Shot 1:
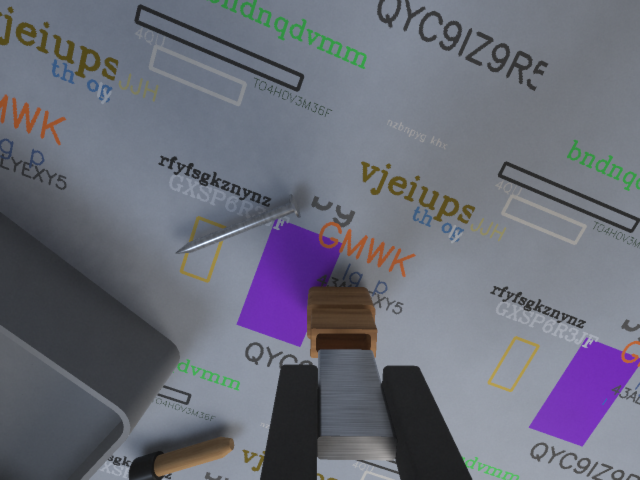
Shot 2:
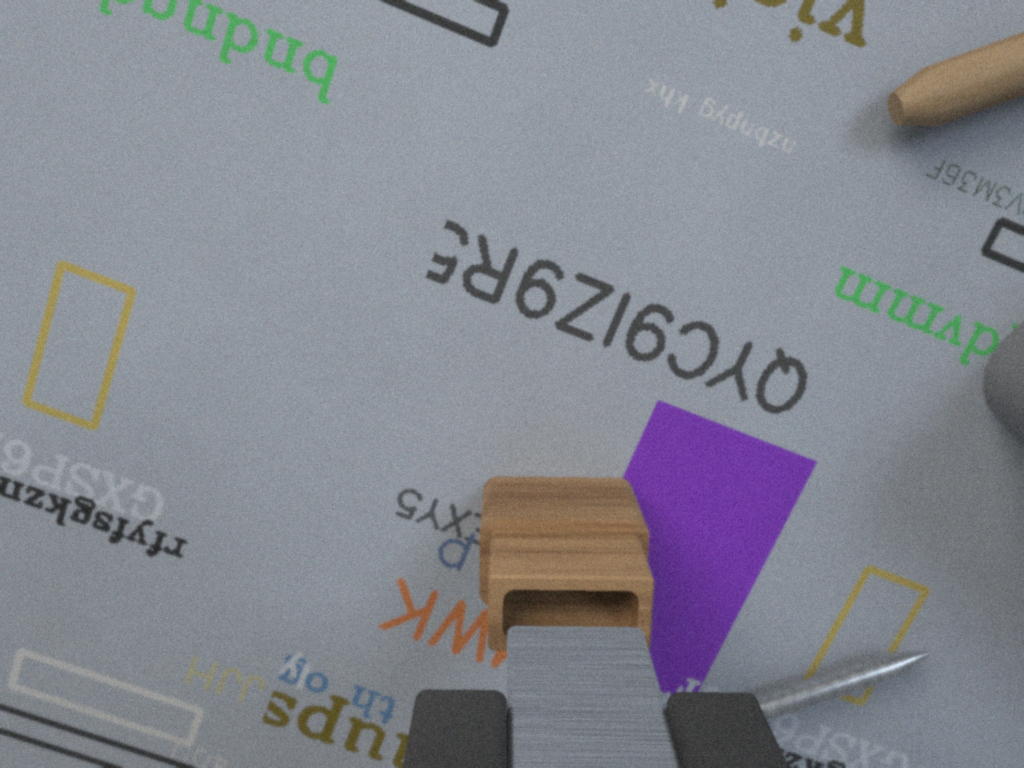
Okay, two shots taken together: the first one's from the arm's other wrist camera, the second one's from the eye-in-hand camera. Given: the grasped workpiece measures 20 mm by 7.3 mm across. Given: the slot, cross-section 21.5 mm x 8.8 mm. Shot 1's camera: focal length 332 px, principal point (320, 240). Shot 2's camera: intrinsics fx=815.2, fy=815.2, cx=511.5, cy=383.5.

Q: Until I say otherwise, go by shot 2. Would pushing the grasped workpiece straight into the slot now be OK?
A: Yes. It's lined up and straight, so guide it straight in.

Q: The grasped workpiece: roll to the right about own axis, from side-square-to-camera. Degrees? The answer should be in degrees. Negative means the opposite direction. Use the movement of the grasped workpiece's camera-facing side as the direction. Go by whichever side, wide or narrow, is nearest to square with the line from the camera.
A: +9
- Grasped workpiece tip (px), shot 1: (345, 358)
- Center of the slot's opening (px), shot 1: (343, 343)
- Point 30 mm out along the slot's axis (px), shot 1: (350, 396)
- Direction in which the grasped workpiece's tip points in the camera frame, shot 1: [0.00, -0.23, 0.97]
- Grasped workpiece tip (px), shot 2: (575, 648)
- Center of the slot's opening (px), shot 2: (570, 615)
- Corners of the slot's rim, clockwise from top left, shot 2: (502, 589), (639, 590), (636, 640), (502, 639)
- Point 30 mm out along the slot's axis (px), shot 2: (587, 742)
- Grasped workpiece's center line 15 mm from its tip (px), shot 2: (583, 713)
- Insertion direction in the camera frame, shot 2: [0.00, -0.25, 0.97]
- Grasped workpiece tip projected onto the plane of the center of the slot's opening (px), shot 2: (570, 614)
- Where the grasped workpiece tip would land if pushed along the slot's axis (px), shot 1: (343, 344)

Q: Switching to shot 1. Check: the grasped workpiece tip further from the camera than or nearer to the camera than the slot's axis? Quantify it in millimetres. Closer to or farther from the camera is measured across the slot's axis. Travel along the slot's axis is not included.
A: 0.2 mm further
